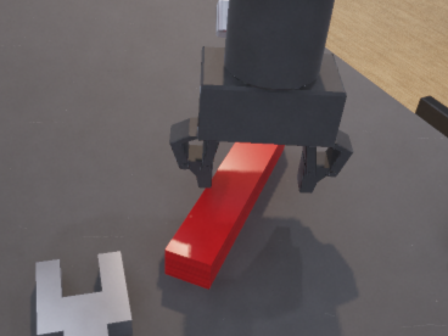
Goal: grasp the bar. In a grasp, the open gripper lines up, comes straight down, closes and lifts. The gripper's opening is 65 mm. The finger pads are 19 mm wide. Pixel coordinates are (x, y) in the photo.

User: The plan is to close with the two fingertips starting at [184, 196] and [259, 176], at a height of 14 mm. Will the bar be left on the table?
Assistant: Yes.
